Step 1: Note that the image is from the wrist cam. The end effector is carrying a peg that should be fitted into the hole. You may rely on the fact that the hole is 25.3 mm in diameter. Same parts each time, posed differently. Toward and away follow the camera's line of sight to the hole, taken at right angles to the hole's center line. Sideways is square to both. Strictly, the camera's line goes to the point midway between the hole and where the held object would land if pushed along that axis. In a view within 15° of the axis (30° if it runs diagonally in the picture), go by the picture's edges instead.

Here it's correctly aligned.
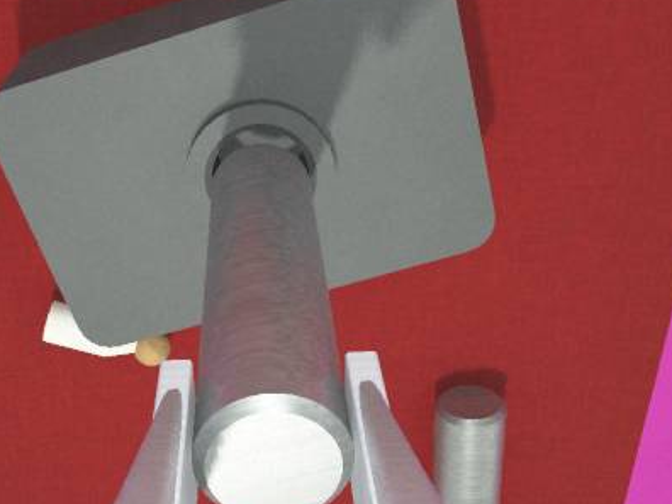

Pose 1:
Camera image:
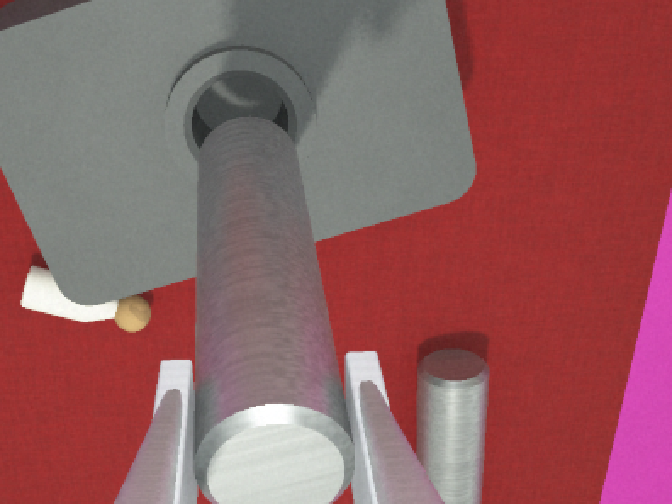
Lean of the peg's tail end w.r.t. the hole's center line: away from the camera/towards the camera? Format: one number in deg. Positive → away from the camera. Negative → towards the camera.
5

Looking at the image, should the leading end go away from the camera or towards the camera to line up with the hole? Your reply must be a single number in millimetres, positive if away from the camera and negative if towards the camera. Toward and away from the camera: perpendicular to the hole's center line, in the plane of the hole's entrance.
-5

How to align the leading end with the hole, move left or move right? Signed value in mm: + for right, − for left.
-1
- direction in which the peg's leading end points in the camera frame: [-0.05, -0.59, 0.80]

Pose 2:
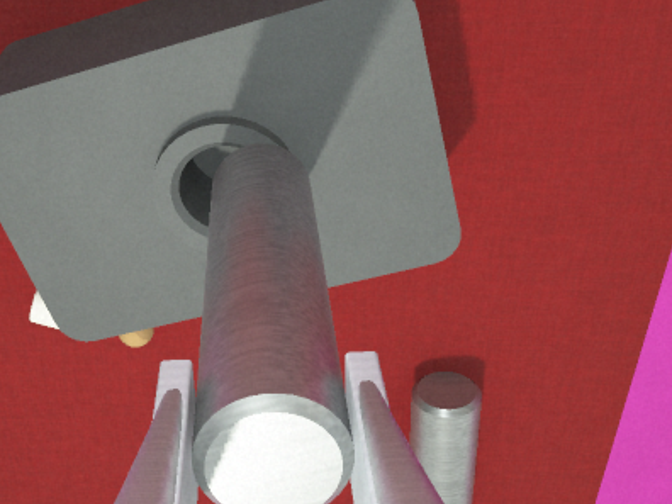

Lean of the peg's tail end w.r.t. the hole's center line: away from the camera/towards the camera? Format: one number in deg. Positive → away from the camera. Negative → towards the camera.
-6

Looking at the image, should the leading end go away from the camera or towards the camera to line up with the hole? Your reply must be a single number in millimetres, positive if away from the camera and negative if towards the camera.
6

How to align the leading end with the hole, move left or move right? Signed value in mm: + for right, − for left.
-9
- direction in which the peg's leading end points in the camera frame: [-0.02, -0.53, 0.85]

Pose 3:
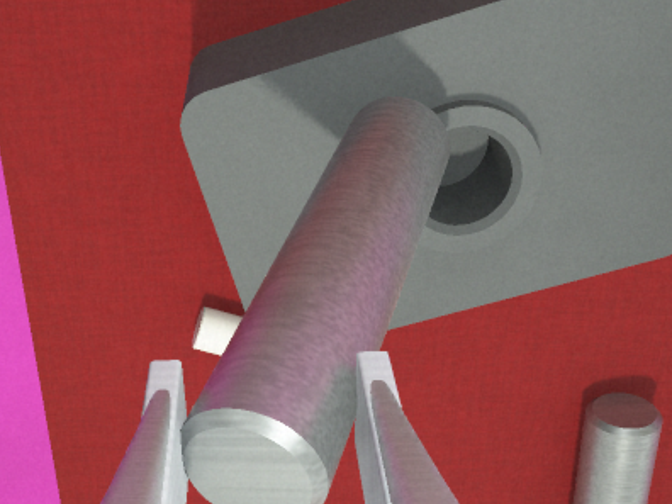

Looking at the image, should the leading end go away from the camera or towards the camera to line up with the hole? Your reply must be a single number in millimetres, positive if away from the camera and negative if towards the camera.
19

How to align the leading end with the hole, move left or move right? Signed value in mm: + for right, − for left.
10
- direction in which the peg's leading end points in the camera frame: [0.32, -0.62, 0.72]

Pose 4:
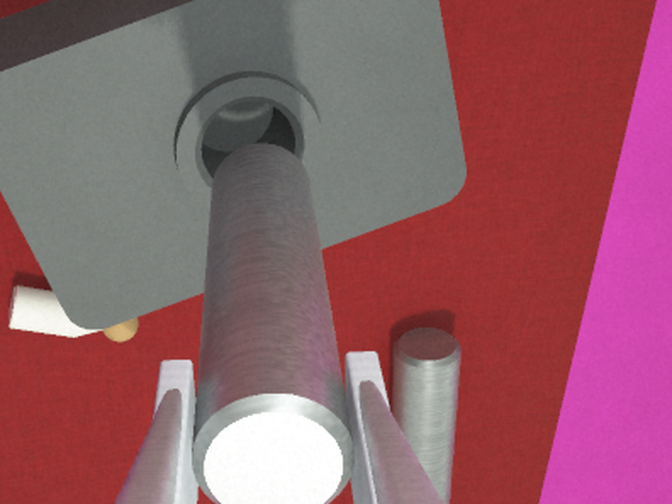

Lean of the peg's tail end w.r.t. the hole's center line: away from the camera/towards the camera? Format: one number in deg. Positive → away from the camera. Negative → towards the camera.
-8

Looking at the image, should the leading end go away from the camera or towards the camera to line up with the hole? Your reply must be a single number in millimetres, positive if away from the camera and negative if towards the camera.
-4
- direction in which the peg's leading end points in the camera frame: [-0.02, -0.53, 0.85]

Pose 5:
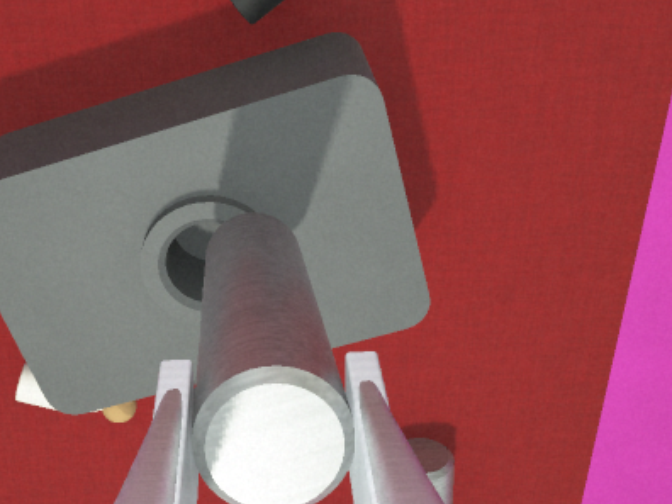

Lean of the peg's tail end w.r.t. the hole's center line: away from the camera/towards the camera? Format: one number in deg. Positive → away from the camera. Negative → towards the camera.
-12

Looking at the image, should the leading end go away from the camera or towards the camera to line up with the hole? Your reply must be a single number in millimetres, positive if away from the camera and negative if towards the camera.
10

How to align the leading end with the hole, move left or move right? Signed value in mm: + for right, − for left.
-12
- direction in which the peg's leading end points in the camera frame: [-0.04, -0.35, 0.94]

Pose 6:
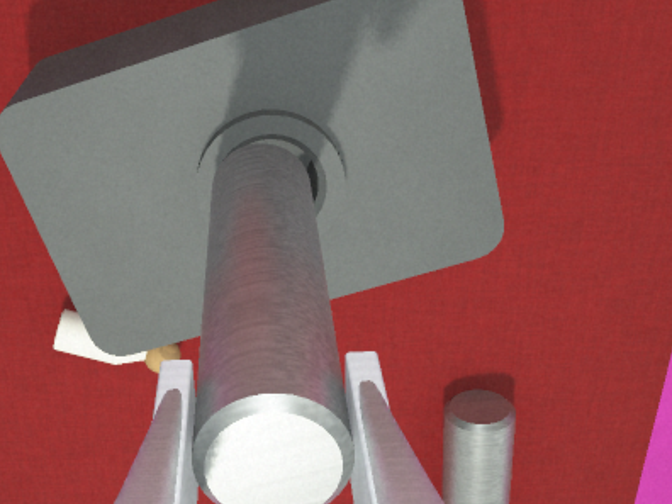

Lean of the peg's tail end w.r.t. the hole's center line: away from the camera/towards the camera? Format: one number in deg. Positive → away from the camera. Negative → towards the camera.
0

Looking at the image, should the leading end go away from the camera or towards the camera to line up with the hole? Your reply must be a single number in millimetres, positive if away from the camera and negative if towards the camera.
3

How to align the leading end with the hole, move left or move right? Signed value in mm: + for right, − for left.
2
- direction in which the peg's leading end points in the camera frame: [-0.02, -0.53, 0.85]

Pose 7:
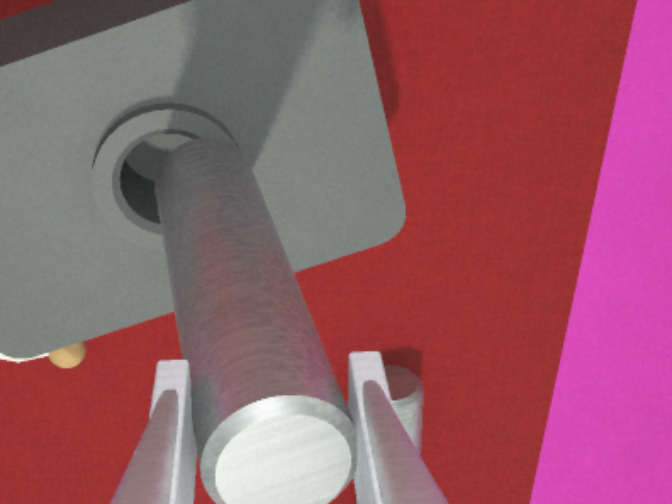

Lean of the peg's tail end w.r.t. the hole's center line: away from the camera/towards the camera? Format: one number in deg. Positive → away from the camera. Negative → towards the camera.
-2

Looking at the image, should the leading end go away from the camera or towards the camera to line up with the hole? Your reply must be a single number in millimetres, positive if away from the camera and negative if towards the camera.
0

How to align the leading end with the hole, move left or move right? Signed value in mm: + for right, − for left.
-9
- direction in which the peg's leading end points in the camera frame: [-0.16, -0.54, 0.83]
